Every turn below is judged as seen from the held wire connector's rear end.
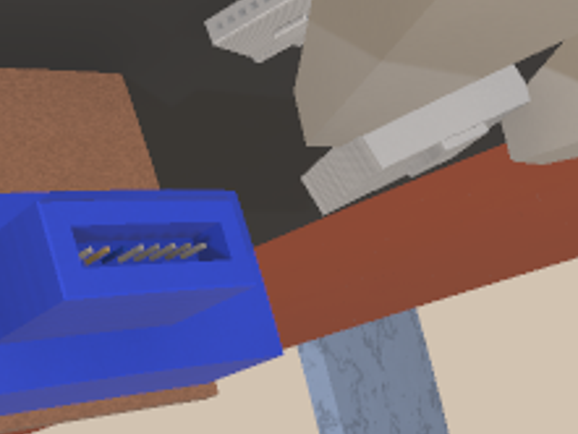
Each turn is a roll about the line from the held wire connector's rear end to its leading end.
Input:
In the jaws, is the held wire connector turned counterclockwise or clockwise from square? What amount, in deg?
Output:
24 degrees counterclockwise

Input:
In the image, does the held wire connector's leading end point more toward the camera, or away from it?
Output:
Away

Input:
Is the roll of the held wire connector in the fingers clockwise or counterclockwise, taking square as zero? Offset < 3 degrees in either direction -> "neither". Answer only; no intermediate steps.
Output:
Counterclockwise
